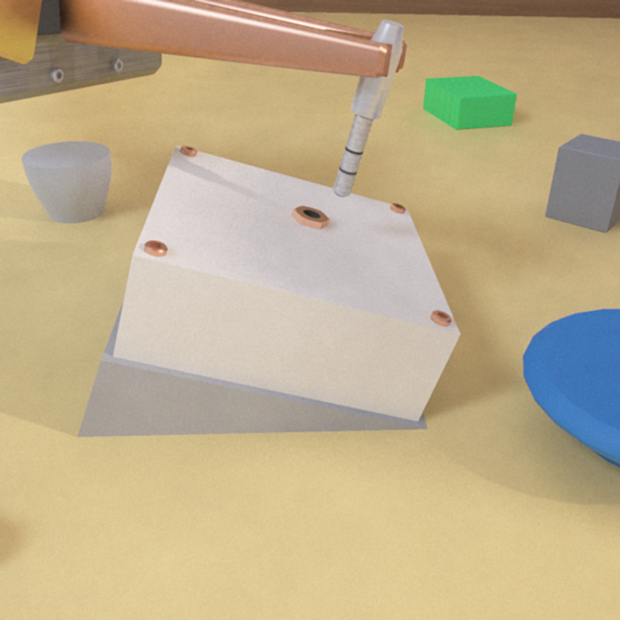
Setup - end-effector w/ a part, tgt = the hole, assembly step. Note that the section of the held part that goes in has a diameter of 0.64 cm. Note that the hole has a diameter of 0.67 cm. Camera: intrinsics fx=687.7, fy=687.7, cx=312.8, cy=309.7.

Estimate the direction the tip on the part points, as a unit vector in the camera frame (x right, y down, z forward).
[-0.25, 0.79, 0.56]

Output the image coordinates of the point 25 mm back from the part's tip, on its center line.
[361, 126]

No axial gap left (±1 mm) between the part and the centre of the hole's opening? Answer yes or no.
no

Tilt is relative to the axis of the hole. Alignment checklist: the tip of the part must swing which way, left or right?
left

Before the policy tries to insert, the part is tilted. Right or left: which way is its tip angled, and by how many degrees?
Right, 2 degrees

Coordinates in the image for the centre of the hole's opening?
[311, 214]

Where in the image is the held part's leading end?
[340, 194]

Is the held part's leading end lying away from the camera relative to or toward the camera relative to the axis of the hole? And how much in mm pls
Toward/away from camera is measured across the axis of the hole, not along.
toward, 2 mm

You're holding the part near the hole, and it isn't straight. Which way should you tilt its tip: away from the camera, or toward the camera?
toward

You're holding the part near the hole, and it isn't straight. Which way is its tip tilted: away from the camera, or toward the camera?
away

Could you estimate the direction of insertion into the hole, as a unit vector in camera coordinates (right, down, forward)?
[-0.29, 0.83, 0.48]

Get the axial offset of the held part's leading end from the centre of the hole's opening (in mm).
11 mm

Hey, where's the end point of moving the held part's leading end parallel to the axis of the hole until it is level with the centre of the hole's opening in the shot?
[330, 222]
